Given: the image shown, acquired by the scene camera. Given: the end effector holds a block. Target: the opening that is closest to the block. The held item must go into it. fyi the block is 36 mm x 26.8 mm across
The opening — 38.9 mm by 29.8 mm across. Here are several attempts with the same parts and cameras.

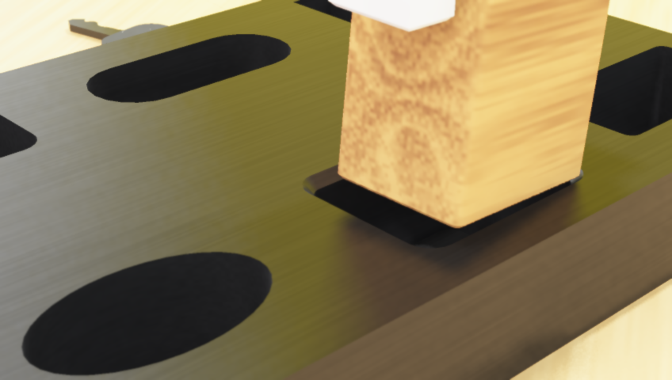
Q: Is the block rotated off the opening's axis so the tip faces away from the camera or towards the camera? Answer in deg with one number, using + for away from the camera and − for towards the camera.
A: -4
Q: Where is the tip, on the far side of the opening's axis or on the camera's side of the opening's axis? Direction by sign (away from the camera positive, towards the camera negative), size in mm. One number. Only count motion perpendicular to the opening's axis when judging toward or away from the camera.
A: -4
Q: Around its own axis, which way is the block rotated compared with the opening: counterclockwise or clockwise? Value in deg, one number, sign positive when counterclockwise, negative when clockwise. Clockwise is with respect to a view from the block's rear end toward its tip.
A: +4
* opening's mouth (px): [444, 178]
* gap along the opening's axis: 2 mm

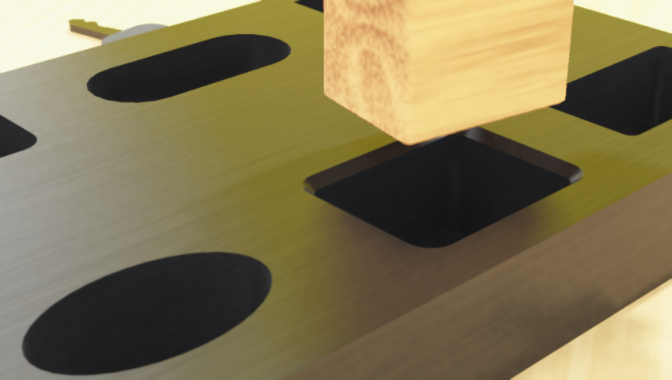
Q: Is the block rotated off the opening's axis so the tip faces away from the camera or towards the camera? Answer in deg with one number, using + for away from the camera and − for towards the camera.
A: 0
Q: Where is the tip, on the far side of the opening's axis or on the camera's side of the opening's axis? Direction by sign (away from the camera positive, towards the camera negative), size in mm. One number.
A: +11
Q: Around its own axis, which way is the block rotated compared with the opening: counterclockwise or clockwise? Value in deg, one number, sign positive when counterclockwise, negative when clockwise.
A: -10
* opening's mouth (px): [444, 178]
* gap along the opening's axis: 10 mm

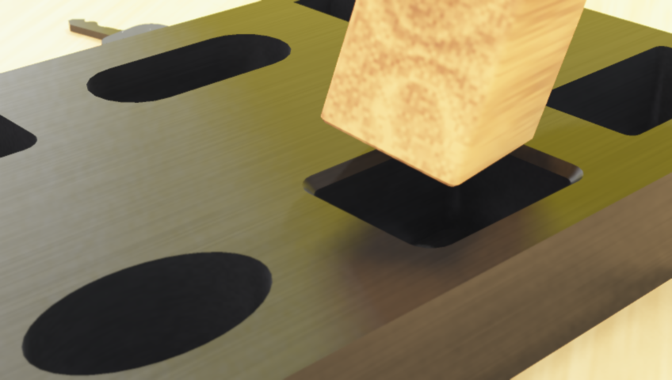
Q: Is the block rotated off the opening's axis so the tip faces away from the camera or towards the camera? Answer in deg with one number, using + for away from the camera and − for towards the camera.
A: -2
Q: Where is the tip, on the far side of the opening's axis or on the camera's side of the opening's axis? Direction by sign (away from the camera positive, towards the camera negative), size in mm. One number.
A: +2
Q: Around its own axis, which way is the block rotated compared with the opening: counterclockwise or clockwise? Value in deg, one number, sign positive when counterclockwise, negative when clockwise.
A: +16
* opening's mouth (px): [444, 178]
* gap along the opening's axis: 8 mm
